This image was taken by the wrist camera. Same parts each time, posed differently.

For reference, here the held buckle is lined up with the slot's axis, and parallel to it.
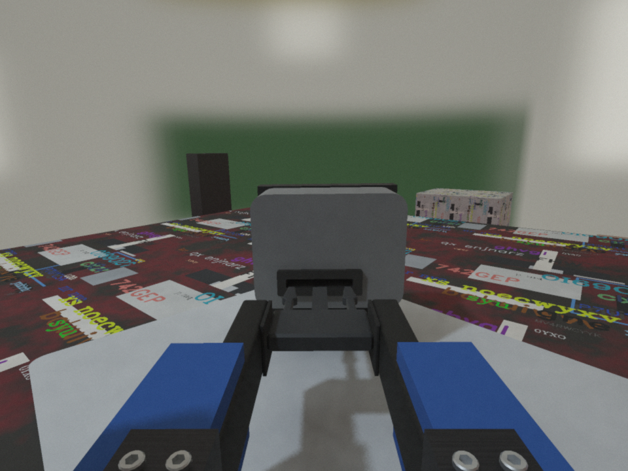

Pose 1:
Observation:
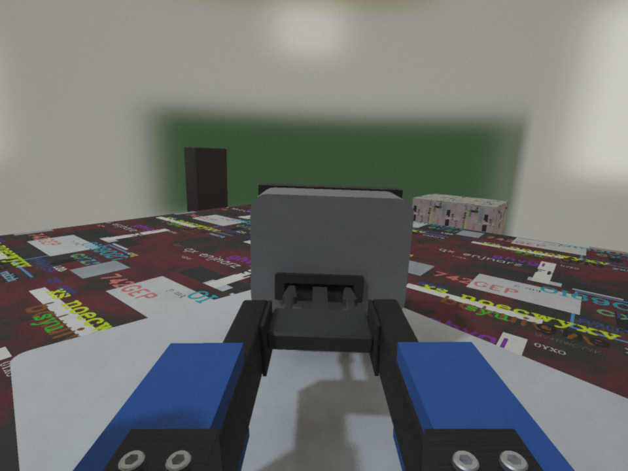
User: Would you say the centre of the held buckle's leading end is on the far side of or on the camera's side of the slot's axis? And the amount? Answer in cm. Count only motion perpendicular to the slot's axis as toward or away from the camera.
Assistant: Camera's side, 0.01 cm

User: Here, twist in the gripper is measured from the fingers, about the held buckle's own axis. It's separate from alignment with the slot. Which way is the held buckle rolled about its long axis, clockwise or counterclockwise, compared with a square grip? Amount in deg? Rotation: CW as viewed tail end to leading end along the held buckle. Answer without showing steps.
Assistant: Clockwise, 3°

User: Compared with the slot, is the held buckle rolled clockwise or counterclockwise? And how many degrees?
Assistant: 0°

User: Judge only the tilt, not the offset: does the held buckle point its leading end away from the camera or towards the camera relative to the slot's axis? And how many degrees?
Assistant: 0°
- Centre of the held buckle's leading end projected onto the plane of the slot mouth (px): (319, 288)
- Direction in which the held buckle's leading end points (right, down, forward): [0.01, -0.24, 0.97]

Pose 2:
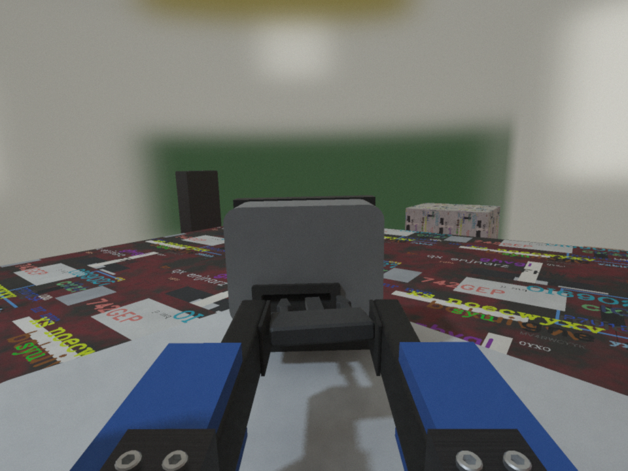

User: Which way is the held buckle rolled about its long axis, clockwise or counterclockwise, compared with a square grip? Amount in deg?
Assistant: Counterclockwise, 2°

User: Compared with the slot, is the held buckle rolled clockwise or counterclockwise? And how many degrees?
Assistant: Counterclockwise, 1°

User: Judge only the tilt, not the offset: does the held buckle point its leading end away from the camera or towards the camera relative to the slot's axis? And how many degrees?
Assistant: Away, 8°
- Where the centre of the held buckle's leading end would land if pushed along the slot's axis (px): (312, 299)
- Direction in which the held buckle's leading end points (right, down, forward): [-0.09, -0.06, 0.99]

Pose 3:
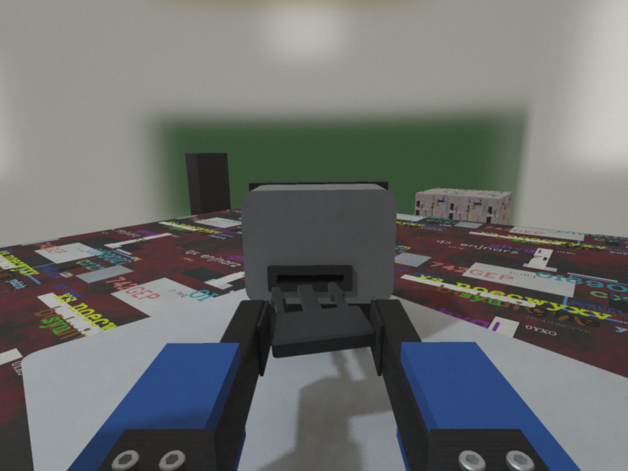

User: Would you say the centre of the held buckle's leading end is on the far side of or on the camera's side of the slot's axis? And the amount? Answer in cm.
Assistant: Far side, 0.06 cm

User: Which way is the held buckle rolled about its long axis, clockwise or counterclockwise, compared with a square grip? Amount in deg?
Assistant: 0°

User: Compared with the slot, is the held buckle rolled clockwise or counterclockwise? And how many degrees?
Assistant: 0°

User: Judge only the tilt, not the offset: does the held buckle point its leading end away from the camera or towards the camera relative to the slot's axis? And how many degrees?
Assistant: Towards, 2°
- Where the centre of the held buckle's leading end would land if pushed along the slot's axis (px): (304, 279)
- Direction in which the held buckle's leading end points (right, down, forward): [-0.19, -0.28, 0.94]

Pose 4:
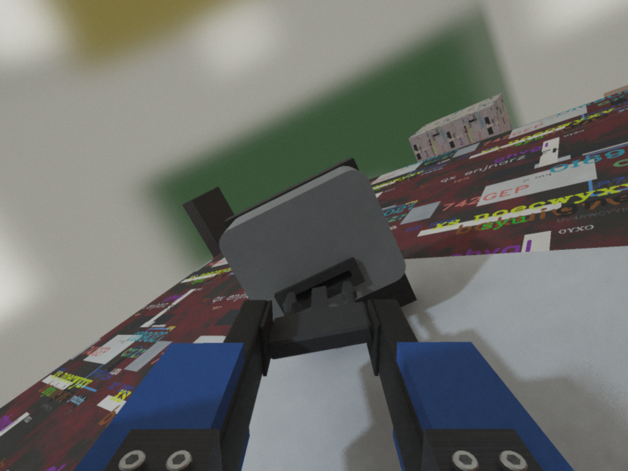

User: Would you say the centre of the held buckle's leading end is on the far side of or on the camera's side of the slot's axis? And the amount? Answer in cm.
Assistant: 0.00 cm

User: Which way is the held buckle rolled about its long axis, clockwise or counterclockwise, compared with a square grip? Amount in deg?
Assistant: Counterclockwise, 11°

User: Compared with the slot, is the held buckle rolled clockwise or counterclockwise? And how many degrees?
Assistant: Clockwise, 14°

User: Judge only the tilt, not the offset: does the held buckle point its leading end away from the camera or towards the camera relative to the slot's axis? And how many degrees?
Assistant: Away, 2°
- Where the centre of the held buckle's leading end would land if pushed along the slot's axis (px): (319, 288)
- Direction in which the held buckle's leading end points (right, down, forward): [0.01, -0.24, 0.97]
